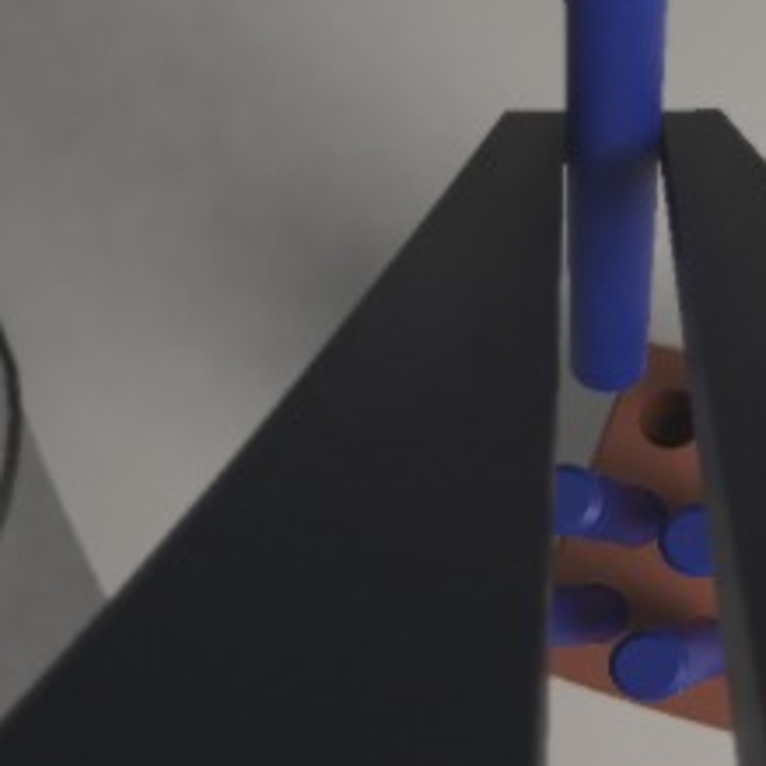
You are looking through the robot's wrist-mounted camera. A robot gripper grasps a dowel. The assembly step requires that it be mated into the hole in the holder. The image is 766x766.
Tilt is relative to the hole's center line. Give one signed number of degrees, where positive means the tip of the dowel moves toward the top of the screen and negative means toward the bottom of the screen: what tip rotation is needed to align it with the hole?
23

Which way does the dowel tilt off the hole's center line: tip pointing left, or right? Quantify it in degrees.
13° left

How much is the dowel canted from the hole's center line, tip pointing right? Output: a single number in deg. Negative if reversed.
-13

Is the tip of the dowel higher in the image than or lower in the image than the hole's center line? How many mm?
1 mm higher

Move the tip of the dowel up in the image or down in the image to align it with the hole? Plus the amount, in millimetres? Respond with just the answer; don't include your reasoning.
1 mm down
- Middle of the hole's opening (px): (670, 419)
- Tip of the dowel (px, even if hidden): (607, 367)
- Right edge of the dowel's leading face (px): (636, 369)
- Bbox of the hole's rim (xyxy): [638, 389, 703, 449]
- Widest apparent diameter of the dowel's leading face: 58 px
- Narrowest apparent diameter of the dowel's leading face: 44 px
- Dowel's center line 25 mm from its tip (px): (610, 262)
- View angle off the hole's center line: 14°

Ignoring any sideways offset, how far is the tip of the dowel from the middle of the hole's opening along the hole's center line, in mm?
Unclear when looking along the axis: probably 27 to 50 mm. A side view would settle it.
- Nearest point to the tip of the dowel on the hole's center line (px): (608, 375)
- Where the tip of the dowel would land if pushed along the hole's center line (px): (670, 412)
